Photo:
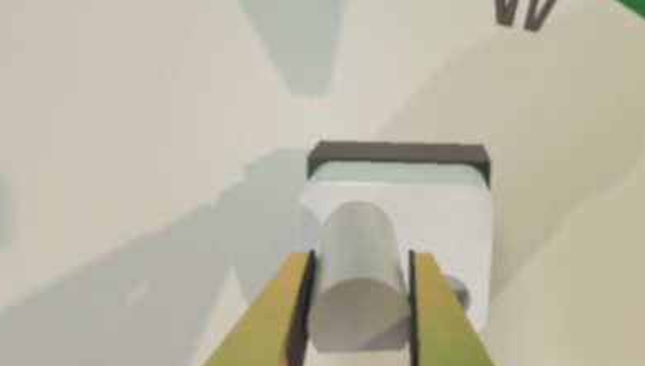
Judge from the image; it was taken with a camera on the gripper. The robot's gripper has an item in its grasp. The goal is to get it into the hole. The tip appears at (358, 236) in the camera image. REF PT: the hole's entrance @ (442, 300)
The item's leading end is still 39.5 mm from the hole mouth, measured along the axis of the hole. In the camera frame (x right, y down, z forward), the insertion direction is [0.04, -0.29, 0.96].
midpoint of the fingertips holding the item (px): (362, 269)
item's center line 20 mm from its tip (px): (358, 266)
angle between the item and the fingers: 11 degrees
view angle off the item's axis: 20 degrees
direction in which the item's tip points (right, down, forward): [-0.07, -0.29, 0.96]
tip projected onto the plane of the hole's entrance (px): (369, 193)

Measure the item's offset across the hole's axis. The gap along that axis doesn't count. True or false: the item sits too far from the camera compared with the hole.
False

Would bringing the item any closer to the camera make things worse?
Yes

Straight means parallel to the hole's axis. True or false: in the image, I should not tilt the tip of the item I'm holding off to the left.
True

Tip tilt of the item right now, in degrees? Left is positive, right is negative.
+6°
